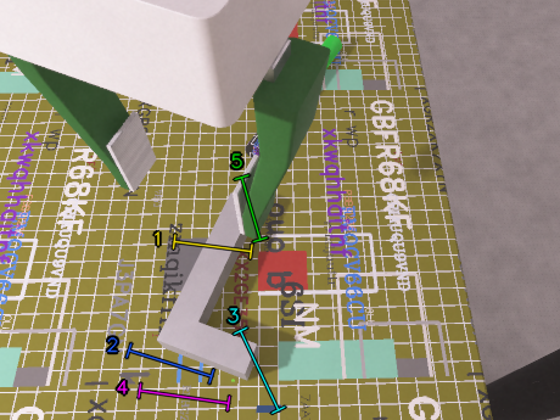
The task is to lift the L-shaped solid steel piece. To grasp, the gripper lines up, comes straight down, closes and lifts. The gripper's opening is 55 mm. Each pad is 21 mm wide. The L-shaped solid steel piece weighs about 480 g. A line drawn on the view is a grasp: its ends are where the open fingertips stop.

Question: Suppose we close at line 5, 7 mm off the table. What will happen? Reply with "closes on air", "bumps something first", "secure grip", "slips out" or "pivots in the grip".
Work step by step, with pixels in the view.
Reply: Open fingertips: (241, 177) and (260, 239)
Way in: clear.
The fingers overlap it by 14 mm from their tips.
They meet a corner or a slope.
That's too steep for friction to hold.
Answer: slips out
